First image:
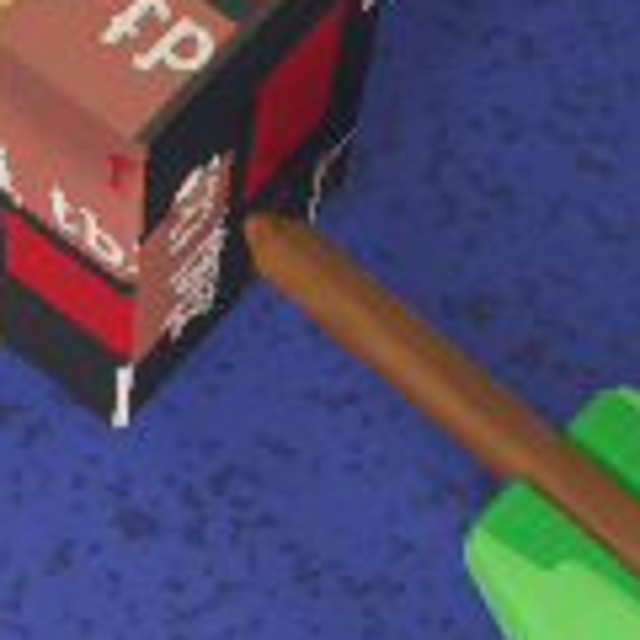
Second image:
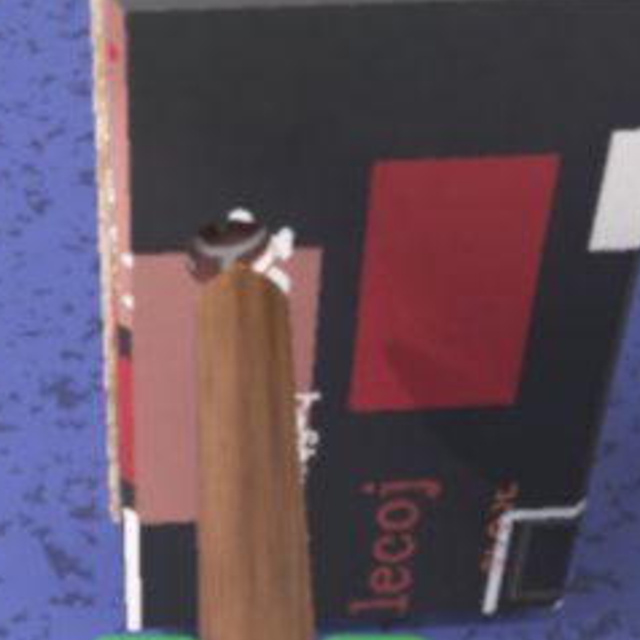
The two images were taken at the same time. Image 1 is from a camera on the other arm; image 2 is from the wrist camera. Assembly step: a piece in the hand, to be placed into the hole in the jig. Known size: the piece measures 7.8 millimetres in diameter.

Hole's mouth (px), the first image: [188, 195]
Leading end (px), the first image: [249, 219]
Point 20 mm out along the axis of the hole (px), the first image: [325, 296]
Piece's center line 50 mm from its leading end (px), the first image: [590, 507]
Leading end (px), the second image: [240, 272]
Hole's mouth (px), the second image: [230, 255]
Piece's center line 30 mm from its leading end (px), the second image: [252, 532]
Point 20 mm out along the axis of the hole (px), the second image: [253, 406]
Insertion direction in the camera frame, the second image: [-0.07, -0.71, 0.70]
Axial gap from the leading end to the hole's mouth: 9 mm
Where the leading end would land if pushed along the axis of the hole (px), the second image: [231, 211]
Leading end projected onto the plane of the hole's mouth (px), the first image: [190, 176]
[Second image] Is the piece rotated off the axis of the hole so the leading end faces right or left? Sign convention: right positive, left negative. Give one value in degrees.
4
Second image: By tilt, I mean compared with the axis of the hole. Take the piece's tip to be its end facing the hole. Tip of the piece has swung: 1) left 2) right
2
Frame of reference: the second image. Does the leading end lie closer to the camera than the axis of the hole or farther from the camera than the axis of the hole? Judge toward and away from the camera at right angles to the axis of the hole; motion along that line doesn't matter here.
Closer
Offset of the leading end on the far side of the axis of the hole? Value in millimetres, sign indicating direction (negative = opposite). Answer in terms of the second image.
-5
